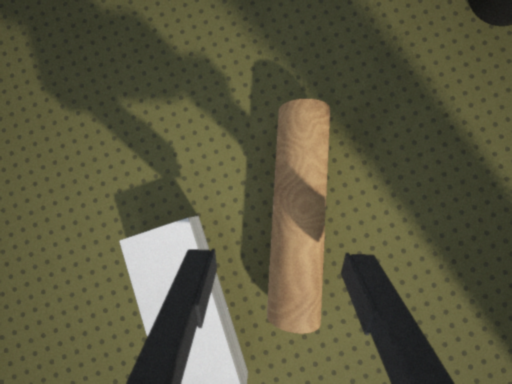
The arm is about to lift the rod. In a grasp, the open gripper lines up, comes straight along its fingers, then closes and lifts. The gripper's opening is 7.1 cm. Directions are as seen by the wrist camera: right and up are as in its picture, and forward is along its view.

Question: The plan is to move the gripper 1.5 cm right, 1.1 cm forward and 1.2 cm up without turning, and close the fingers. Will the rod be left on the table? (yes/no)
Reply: yes

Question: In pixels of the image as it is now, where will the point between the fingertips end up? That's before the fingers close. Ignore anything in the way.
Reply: (301, 236)

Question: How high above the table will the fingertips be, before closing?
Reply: 3.7 cm

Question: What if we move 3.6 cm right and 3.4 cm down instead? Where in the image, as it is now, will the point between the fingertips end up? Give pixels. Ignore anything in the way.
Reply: (343, 321)

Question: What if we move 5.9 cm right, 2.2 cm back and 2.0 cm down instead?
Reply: (409, 318)

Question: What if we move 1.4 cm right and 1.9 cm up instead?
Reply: (304, 227)

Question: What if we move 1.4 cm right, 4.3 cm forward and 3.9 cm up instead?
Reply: (291, 192)

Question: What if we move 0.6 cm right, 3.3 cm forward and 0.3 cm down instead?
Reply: (282, 249)

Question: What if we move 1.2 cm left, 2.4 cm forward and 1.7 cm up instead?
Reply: (258, 225)
